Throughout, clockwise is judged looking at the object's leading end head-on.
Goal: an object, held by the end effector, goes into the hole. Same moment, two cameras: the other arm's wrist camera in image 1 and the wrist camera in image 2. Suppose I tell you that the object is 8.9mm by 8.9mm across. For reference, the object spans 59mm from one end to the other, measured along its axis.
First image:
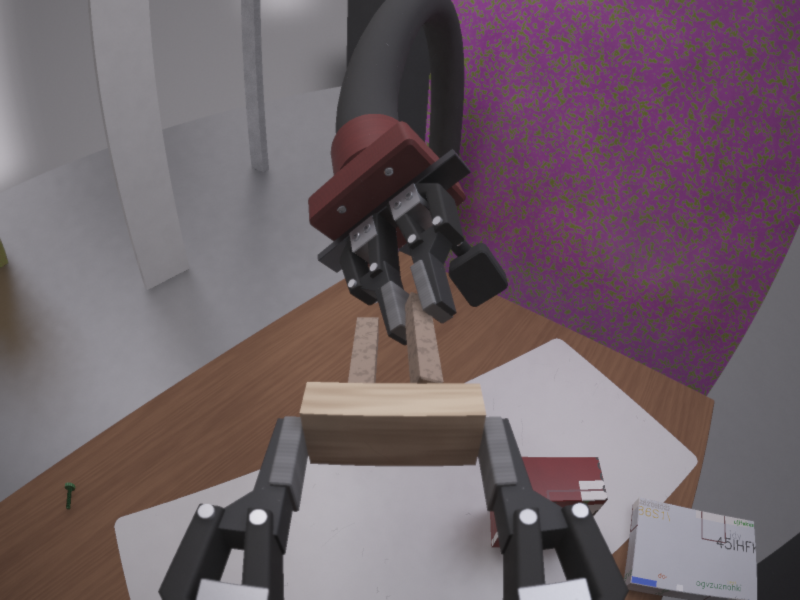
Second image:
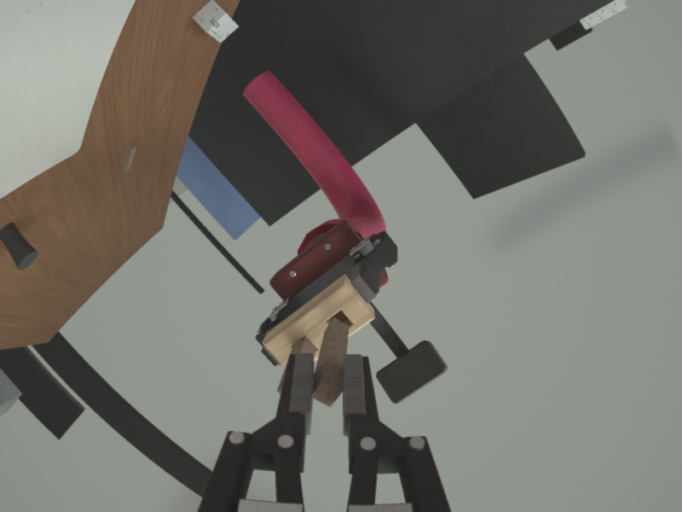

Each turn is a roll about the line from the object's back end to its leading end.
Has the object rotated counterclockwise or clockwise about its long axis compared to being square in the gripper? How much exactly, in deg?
29° counterclockwise
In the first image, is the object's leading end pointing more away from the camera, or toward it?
Toward
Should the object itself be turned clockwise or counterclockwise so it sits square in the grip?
Clockwise
